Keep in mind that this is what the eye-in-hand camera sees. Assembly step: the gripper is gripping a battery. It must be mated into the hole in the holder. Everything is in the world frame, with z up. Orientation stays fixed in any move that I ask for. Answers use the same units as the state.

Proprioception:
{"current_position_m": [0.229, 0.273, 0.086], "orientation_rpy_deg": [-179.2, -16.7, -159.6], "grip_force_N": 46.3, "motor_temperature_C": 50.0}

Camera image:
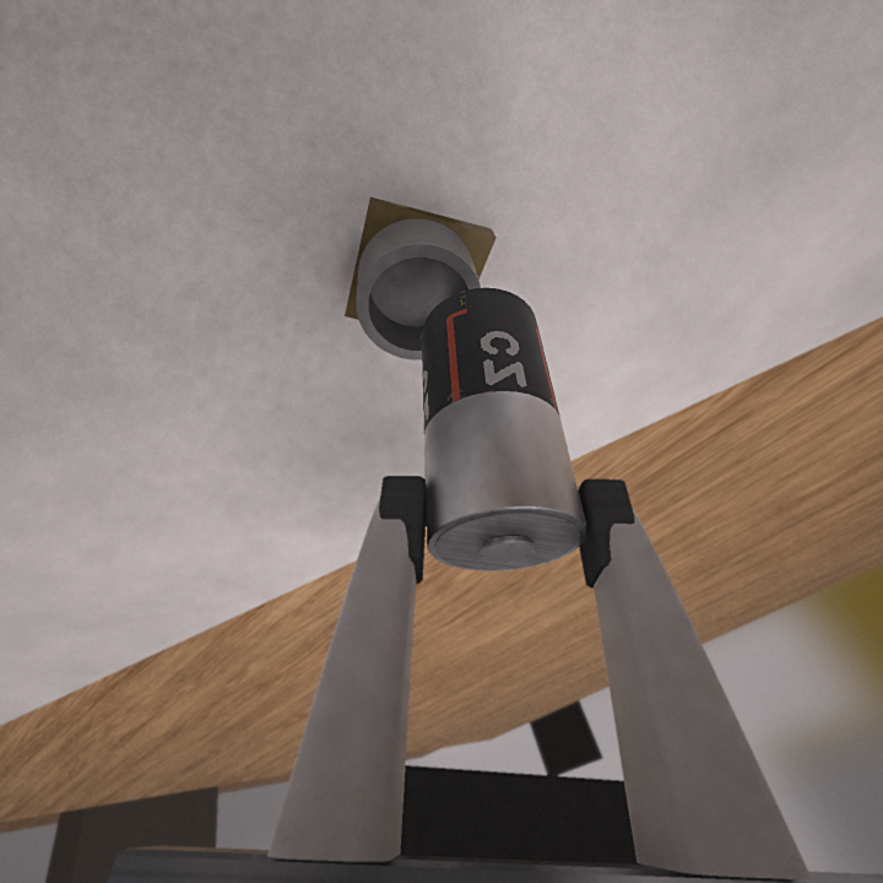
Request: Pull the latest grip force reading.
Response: 46.3 N

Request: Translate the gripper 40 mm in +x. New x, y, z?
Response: [0.269, 0.273, 0.086]
